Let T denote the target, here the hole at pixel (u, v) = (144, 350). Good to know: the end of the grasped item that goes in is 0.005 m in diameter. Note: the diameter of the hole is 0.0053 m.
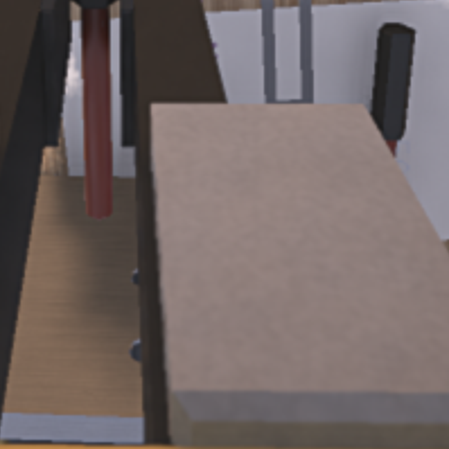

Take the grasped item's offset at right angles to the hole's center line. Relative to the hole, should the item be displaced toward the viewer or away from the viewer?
Toward the viewer
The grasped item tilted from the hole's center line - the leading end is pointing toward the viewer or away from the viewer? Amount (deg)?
0.4° away
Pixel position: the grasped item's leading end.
(99, 213)
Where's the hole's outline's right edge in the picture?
(159, 350)
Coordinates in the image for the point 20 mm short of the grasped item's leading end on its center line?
(97, 114)
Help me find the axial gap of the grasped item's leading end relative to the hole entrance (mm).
26.3
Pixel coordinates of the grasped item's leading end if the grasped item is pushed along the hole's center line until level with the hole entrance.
(101, 334)
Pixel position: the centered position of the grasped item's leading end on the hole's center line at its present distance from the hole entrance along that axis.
(145, 227)
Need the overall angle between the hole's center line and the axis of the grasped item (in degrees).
0.5
